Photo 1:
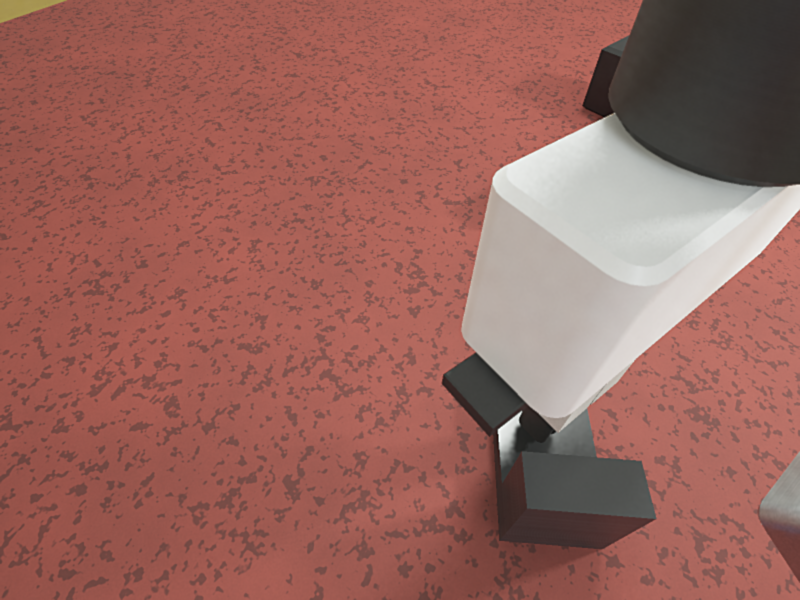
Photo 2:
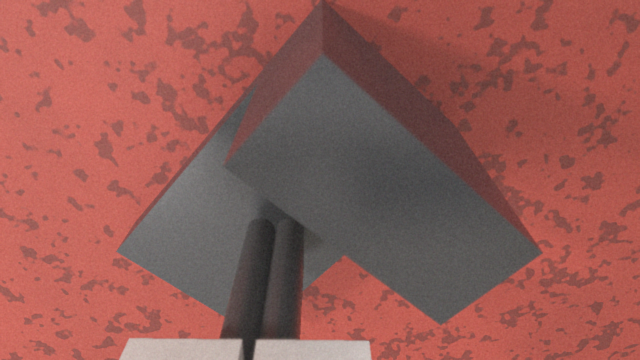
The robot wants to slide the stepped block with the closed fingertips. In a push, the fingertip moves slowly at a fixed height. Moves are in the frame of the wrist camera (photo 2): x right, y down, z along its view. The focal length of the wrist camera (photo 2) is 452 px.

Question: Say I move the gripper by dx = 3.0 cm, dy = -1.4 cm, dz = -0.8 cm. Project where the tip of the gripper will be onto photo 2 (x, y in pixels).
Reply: (408, 186)

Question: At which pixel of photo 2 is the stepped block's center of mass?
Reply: (315, 176)

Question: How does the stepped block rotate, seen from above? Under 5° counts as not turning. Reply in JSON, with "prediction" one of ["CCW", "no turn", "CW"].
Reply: {"prediction": "CCW"}

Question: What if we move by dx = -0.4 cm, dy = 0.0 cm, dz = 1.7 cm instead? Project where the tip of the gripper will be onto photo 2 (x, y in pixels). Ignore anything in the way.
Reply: (269, 235)

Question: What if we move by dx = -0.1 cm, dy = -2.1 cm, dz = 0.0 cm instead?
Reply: (272, 156)
